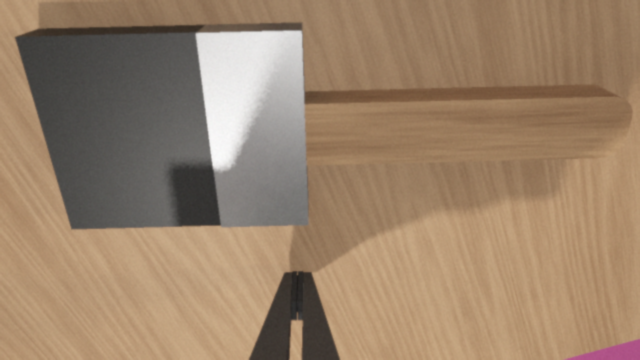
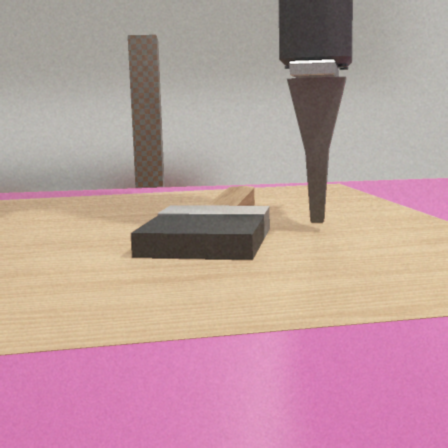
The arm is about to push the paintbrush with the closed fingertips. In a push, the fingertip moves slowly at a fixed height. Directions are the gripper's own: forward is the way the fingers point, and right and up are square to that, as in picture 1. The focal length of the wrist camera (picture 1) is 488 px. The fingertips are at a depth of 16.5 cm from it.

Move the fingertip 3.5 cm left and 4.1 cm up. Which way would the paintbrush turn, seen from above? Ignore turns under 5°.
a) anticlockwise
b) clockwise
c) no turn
b
